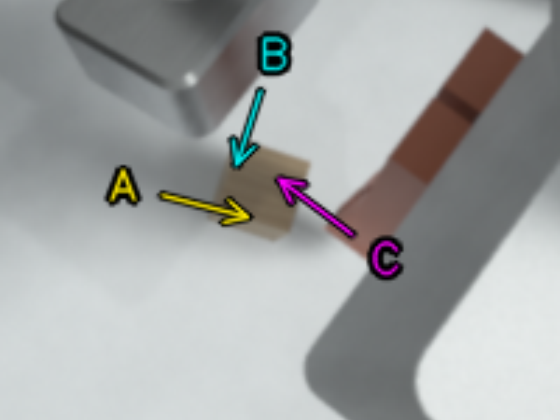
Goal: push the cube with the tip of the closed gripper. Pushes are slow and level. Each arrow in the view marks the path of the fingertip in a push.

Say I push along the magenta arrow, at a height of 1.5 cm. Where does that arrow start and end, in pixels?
From (352, 234) to (280, 180)

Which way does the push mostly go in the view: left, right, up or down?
left

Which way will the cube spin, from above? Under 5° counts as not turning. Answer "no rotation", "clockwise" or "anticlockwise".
anticlockwise
